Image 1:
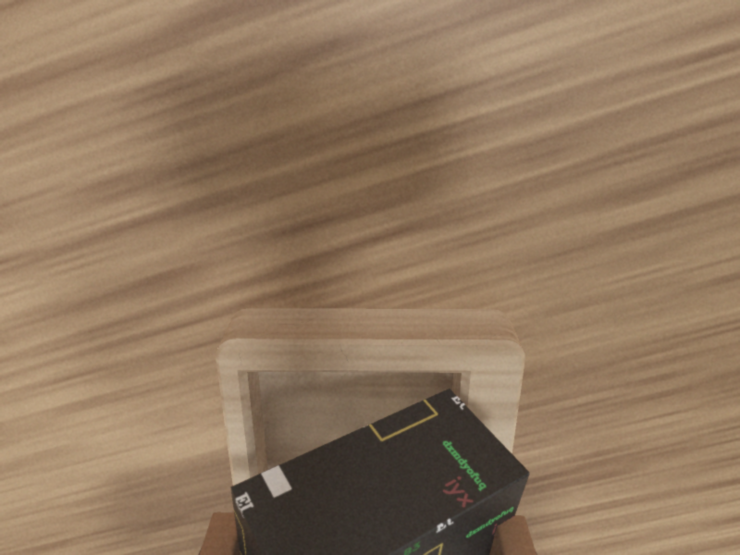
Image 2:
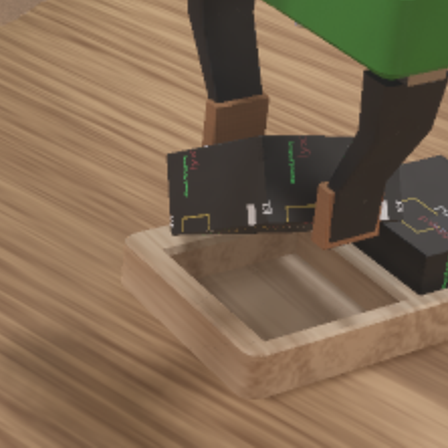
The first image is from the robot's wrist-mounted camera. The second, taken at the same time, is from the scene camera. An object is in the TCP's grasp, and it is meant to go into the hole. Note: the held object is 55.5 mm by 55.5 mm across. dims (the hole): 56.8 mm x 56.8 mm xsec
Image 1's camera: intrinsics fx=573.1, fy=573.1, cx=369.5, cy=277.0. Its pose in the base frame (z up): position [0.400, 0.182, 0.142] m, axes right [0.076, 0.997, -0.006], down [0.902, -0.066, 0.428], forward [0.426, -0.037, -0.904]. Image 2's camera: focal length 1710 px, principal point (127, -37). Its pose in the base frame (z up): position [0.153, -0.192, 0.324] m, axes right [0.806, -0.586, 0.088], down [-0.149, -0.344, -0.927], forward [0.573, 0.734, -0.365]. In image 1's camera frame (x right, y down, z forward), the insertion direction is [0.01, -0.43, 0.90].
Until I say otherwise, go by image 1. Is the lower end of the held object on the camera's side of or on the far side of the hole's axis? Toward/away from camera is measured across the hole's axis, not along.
Camera's side
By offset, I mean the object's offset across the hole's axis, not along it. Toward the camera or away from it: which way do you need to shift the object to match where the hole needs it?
Away
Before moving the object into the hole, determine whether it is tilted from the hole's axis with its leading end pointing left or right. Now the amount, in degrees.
Left, 33°
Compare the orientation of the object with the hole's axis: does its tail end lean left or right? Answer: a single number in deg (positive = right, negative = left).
+33
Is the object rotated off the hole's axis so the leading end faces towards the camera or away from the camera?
Towards
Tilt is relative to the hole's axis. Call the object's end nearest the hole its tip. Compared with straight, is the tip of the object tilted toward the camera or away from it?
The tip is tilted 10° toward the camera.
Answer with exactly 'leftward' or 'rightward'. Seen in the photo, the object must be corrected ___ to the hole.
rightward
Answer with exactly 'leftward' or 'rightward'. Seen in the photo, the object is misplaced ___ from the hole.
leftward
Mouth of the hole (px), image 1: (355, 459)
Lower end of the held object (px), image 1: (346, 505)
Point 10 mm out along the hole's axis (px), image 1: (354, 486)
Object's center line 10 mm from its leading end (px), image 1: (367, 538)
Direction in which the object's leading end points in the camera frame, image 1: [-0.53, -0.52, 0.68]
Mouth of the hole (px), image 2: (284, 273)
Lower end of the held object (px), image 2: (285, 228)
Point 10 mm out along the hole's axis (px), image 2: (287, 248)
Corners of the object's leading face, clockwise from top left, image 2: (171, 235), (268, 223), (403, 220), (301, 232)
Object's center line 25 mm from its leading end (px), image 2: (280, 153)
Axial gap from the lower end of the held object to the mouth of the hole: 20 mm
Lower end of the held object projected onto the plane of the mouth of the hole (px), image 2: (278, 278)
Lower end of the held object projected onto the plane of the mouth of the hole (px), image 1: (349, 450)
